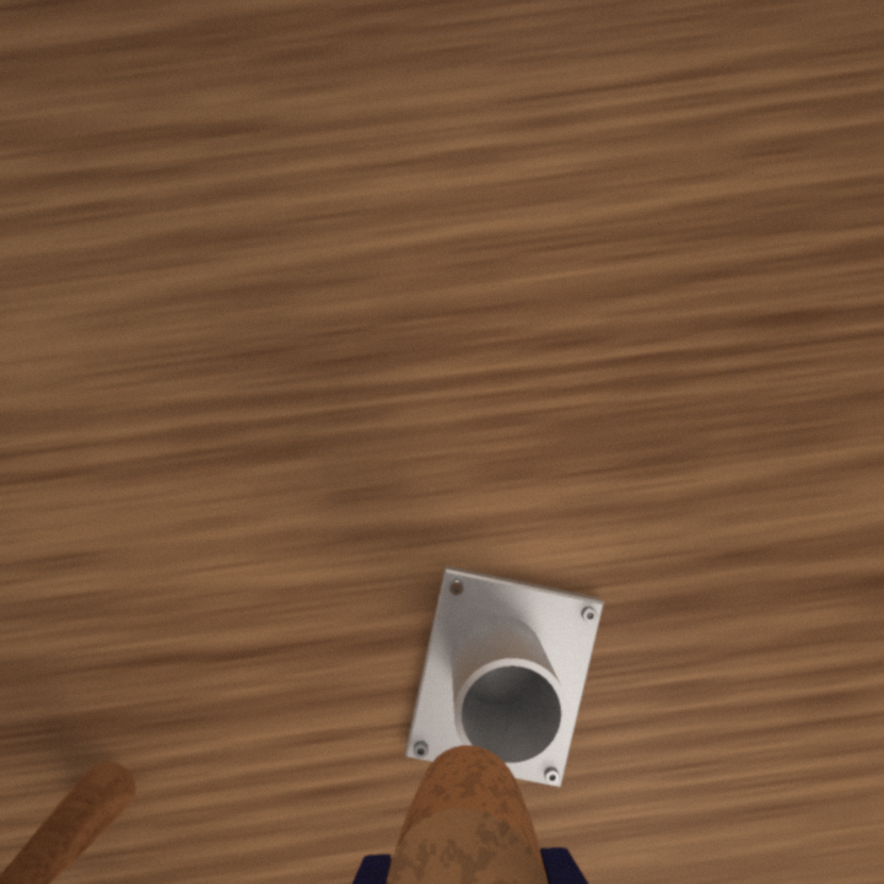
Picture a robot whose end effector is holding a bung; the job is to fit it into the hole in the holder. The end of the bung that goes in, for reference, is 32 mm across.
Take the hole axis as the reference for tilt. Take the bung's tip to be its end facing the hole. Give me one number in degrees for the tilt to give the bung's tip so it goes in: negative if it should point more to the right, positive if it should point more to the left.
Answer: +5°

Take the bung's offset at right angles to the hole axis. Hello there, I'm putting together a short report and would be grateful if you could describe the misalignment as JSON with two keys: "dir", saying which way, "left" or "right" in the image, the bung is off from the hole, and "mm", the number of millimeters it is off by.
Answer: {"dir": "left", "mm": 16.0}

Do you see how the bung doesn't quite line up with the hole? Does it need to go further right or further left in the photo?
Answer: It needs to go further right.

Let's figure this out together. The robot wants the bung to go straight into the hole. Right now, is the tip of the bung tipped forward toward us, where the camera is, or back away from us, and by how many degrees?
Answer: Back away from us, 11 degrees.

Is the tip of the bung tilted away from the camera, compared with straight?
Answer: Yes

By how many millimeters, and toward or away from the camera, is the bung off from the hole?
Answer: 6.7 mm away from the camera.

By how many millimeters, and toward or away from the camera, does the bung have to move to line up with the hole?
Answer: 6.7 mm toward the camera.

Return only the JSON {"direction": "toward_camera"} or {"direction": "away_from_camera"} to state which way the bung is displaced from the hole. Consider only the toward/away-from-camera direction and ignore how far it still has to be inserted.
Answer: {"direction": "away_from_camera"}
